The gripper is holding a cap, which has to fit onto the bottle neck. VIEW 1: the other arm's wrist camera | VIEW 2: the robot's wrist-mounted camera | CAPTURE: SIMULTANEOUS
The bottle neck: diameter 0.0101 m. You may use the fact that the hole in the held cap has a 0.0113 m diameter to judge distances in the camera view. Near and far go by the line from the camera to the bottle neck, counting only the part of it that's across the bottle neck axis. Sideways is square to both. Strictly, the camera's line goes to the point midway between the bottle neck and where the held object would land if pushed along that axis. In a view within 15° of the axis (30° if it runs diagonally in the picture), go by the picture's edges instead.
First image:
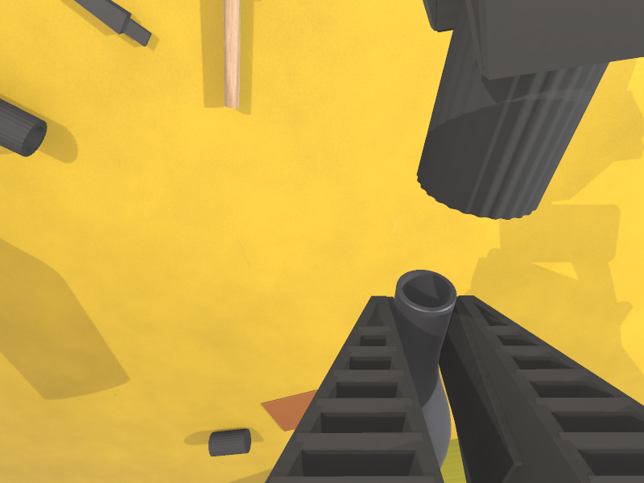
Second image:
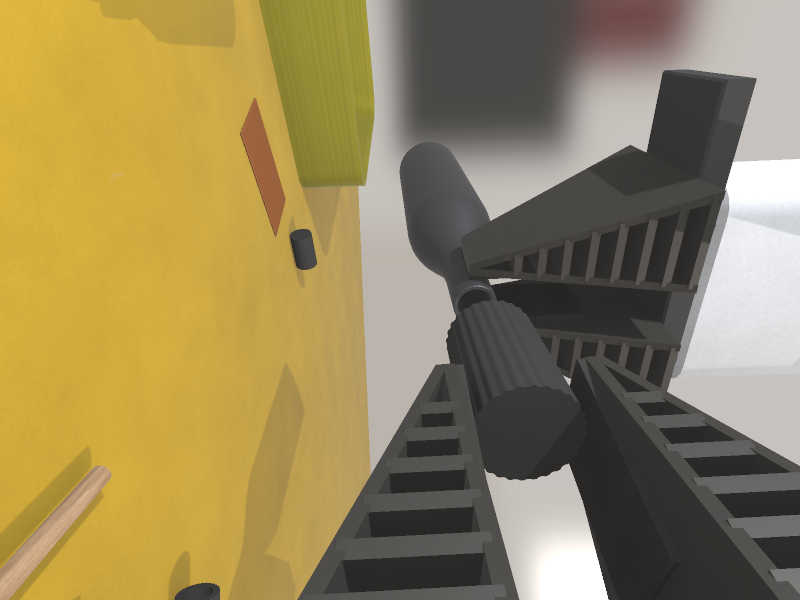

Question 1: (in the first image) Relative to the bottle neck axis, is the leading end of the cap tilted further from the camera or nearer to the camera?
nearer

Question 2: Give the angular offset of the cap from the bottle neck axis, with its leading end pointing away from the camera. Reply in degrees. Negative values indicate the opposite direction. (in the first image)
-2

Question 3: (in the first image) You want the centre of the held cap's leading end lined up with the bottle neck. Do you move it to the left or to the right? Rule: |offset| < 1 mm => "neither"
left

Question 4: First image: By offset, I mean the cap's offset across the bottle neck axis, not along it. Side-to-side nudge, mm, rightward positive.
-3 mm

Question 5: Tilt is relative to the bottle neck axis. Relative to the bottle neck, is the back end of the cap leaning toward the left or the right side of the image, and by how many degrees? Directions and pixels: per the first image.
Toward the right side, 4 degrees

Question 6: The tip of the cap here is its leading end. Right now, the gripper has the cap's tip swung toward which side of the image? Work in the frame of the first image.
Left

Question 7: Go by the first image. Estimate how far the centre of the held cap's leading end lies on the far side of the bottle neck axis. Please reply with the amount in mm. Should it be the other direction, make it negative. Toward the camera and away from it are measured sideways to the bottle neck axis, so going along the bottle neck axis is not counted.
2
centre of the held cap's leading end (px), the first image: [475, 185]
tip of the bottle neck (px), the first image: [426, 289]
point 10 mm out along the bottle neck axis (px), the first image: [436, 243]
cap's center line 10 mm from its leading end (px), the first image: [501, 115]
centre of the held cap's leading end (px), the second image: [489, 339]
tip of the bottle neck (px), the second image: [475, 305]
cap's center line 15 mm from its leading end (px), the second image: [507, 384]
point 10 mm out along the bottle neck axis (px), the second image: [483, 328]
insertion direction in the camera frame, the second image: [-0.04, -0.48, 0.87]
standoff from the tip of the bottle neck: 20 mm
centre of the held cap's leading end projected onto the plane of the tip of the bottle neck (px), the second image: [472, 290]
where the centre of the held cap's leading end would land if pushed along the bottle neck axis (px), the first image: [448, 285]
